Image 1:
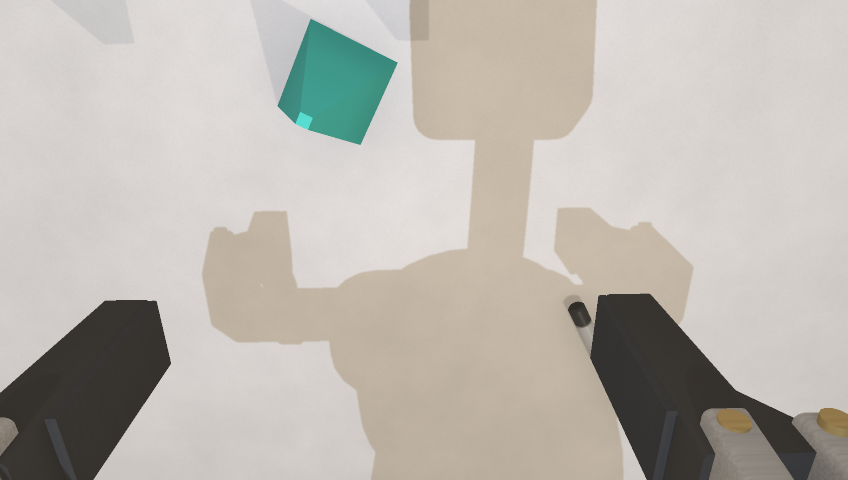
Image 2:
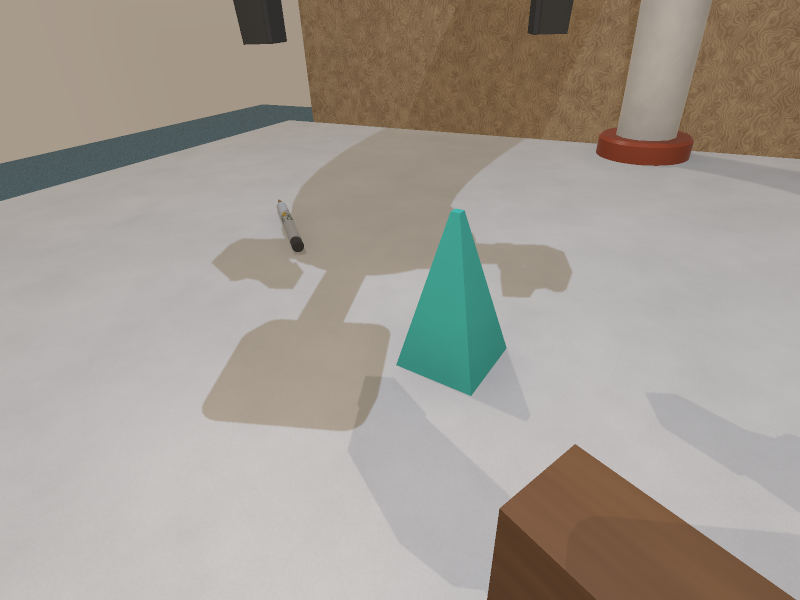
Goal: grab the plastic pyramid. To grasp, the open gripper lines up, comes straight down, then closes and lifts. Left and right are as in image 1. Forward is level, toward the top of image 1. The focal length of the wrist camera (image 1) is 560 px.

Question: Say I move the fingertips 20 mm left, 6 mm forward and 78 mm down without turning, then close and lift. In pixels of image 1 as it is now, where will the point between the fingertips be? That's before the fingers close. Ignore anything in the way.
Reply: (336, 190)

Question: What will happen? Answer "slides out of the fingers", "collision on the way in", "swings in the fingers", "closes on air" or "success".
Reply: closes on air

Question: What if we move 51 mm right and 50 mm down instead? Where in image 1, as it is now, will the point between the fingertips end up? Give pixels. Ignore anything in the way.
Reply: (558, 239)

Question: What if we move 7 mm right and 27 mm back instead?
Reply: (412, 423)

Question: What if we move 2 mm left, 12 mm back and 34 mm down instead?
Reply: (382, 298)

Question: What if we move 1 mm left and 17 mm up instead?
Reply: (369, 376)

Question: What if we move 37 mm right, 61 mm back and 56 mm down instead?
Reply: (497, 387)

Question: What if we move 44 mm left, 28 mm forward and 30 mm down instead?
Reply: (208, 171)

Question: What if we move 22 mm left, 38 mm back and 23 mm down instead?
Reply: (314, 399)
